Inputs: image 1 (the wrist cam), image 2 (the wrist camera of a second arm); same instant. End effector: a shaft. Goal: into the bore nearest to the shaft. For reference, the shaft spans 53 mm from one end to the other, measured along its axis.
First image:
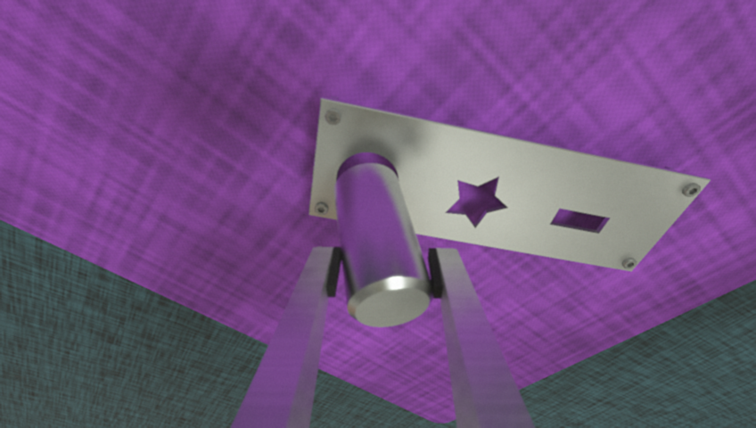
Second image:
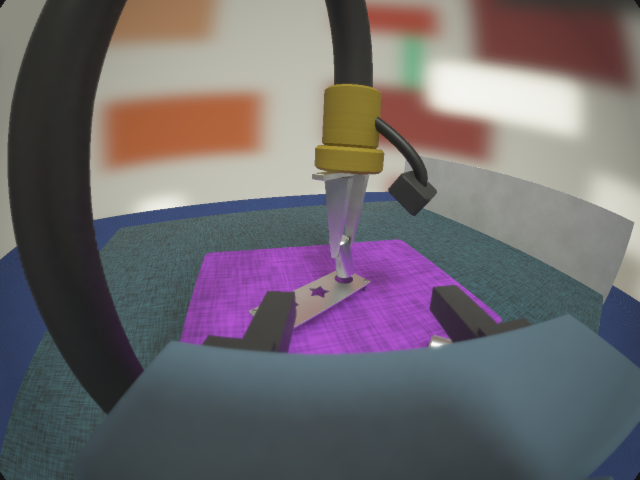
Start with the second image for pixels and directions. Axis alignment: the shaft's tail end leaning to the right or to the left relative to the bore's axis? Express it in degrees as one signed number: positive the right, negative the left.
-15.0
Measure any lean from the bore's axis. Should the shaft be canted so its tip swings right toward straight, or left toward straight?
Left
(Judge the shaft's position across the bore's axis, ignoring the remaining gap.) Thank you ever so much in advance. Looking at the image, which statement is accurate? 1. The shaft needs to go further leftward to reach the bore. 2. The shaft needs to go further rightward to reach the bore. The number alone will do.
1
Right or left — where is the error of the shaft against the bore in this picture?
Right
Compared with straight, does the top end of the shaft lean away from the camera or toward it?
toward
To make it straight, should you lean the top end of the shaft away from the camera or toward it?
away
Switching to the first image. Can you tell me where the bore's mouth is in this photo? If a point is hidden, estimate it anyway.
(367, 181)
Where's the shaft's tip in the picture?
(366, 186)
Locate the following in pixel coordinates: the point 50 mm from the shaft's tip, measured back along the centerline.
(390, 298)
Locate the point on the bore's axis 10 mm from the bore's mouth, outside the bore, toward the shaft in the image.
(366, 193)
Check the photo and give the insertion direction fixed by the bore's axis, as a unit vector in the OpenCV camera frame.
[0.02, -0.57, 0.82]
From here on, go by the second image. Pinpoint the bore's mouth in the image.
(343, 278)
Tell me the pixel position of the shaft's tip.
(346, 273)
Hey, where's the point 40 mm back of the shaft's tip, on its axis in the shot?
(340, 248)
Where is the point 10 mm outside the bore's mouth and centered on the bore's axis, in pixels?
(344, 272)
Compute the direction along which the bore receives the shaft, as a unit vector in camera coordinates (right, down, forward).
[-0.04, 0.92, 0.38]
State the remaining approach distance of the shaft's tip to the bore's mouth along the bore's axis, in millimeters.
9.1 mm
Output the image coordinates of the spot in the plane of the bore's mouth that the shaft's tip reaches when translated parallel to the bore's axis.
(345, 279)
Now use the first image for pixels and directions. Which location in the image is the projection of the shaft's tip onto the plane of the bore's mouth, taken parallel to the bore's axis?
(367, 175)
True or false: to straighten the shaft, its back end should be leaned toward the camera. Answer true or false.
true
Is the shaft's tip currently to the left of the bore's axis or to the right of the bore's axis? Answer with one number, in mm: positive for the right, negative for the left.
-0.3
